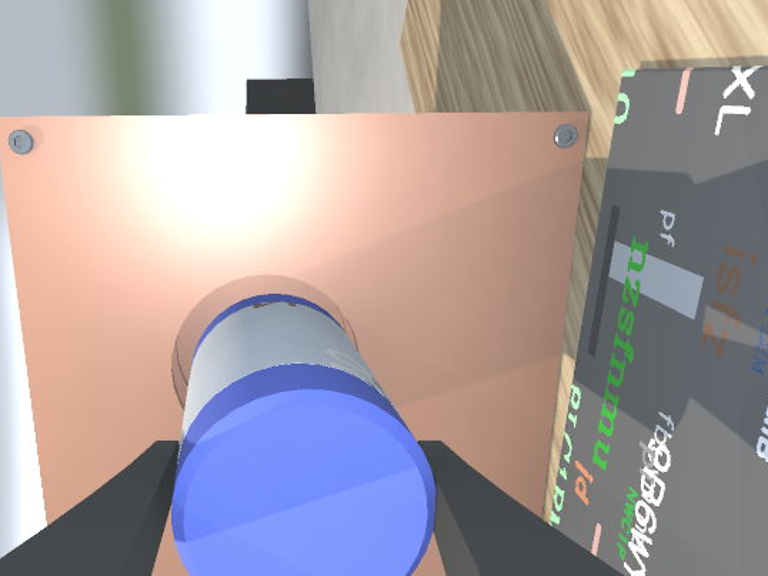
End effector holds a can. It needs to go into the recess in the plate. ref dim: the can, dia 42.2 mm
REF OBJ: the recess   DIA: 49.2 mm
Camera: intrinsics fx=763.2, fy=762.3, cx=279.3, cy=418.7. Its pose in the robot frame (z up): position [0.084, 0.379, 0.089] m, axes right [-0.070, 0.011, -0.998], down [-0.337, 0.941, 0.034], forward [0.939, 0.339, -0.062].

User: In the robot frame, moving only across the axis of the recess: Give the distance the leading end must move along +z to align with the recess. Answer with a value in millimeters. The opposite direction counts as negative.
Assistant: 1.7
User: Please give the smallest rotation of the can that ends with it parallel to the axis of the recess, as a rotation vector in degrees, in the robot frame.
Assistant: [0, 0, 0]
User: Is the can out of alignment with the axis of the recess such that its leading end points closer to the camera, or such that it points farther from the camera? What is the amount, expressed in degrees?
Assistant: 0°
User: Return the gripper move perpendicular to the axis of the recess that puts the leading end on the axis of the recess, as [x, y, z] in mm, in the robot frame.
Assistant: [0.0, -0.3, 1.7]
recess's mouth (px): x=266, y=368
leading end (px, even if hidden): x=273, y=373
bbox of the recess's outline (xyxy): [171, 275, 358, 455]
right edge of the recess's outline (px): x=358, y=349
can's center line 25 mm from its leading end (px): x=280, y=404
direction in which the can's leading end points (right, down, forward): [-0.07, -0.34, 0.94]
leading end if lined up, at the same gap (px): x=267, y=372
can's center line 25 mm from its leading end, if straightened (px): x=280, y=404
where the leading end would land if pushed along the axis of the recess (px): x=272, y=369
